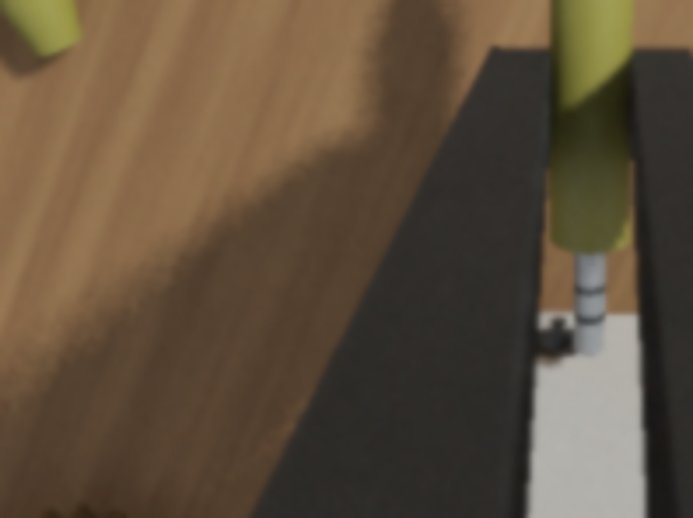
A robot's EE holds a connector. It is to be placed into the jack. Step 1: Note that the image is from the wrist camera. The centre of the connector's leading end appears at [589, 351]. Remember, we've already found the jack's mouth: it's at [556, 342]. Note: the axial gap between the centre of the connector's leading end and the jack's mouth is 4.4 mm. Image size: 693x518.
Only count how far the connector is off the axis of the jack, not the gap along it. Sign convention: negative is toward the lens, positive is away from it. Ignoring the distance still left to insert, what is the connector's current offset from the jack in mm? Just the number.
-9.9
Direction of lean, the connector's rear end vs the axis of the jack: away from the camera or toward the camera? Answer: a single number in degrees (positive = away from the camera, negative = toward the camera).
2
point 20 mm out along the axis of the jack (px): [557, 189]
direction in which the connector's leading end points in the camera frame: [0.00, 0.96, 0.26]
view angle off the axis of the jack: 61°
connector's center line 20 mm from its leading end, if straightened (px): [590, 189]
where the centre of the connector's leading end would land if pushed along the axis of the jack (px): [588, 386]
